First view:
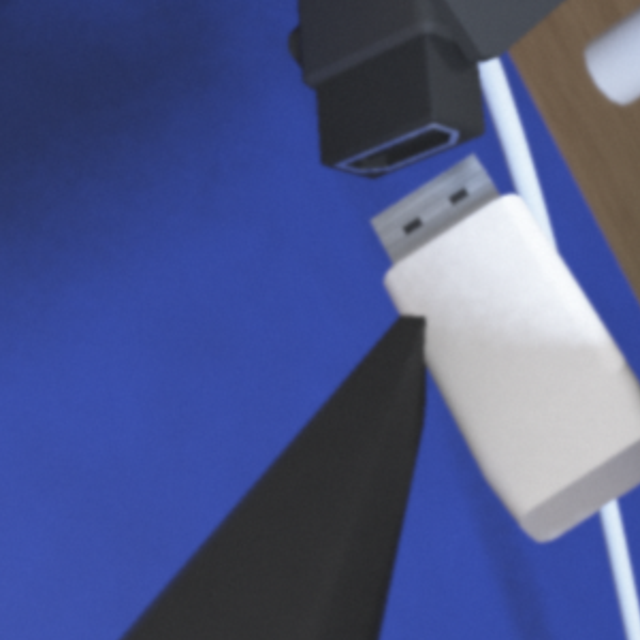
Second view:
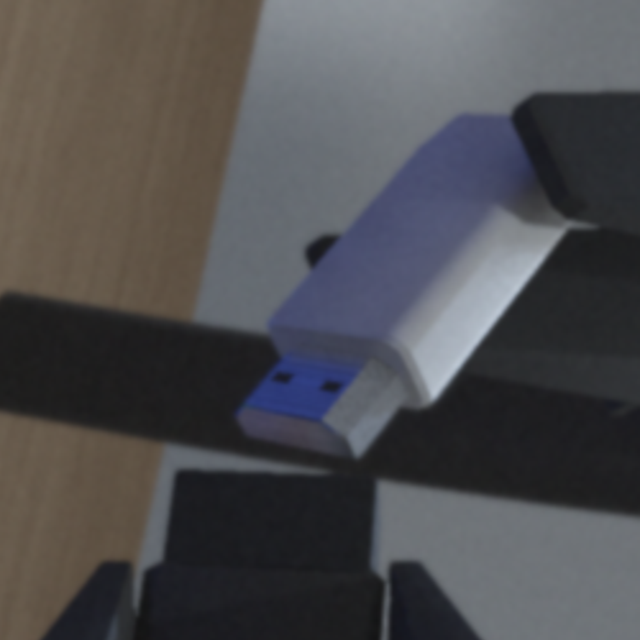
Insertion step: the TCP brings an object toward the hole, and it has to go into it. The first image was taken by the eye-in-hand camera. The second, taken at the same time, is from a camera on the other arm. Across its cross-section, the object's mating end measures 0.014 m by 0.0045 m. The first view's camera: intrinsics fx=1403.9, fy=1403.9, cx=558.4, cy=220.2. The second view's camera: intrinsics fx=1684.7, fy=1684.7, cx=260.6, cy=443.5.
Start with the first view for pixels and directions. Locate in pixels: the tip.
[428, 195]

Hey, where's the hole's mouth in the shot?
[402, 150]

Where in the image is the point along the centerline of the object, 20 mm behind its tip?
[501, 320]

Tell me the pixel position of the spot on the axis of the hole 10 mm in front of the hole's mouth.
[409, 233]

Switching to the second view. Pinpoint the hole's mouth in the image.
[279, 494]

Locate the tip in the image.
[289, 431]

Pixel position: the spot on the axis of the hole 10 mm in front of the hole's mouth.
[288, 404]

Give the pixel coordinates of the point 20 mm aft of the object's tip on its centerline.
[406, 290]

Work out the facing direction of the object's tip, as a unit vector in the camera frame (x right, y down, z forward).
[-0.57, 0.69, -0.44]

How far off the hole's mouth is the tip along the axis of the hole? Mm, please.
5 mm

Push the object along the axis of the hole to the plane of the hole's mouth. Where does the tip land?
[285, 478]

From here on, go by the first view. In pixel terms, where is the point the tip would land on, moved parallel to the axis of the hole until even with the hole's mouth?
[425, 154]

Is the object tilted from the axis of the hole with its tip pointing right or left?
left

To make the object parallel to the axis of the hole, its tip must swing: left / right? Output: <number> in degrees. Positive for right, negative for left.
+18.9

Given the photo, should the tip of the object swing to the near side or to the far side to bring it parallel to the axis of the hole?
near side

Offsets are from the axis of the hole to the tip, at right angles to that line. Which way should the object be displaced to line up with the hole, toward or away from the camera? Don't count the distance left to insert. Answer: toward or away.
toward

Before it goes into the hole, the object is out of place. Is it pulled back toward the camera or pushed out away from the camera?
Pushed out

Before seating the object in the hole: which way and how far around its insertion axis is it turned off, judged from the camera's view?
clockwise 24.3°

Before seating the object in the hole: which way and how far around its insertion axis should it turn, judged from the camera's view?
counterclockwise 24.3°
